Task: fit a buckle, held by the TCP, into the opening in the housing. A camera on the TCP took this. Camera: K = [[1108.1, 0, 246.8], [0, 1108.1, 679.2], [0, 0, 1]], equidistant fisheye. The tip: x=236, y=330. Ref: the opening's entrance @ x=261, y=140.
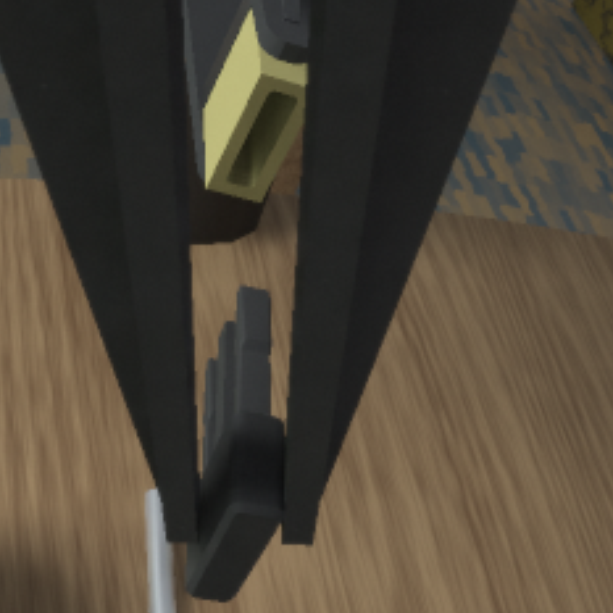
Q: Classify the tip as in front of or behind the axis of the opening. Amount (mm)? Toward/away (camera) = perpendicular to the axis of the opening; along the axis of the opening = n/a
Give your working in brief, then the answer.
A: Tip at x=236, y=330, opening at x=261, y=140
Gap along the axis ≈ 49.5 mm
Pushed straight in, it lands at x=228, y=144
Its miss has a component of 1.7 px away from the viewer
Scale that way ≈ 4.02 px/mm
Offset = 1.7 / 4.02 = 0.4 mm
=> 0.4 mm behind

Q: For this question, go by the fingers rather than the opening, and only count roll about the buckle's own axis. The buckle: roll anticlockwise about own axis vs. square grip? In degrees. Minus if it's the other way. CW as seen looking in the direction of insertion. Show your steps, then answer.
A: Across its tip, its midline runs from x=222, y=327 to x=251, y=332
Square in the fingers, that would run from x=221, y=329 to x=252, y=330
So it's rolled about 16° clockwise
=> -16

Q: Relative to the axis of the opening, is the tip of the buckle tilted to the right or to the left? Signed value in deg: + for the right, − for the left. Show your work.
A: Tip at x=236, y=330
30 mm back along its center line: x=233, y=482
If it were straight, that would be at x=243, y=480
The difference has a component of 10.3 px to the left
At about 6.82 px/mm, that's 10.3 / 6.82 = 1.5 mm
Its tail end leans asin(1.5 / 30) = 3° that way, so its tip points to the right
=> 3

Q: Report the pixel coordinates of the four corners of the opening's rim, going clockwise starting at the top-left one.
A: x=270, y=89, x=299, y=98, x=252, y=188, x=224, y=181

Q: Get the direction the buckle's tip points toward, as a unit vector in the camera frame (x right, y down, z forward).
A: [0.01, -0.92, 0.40]
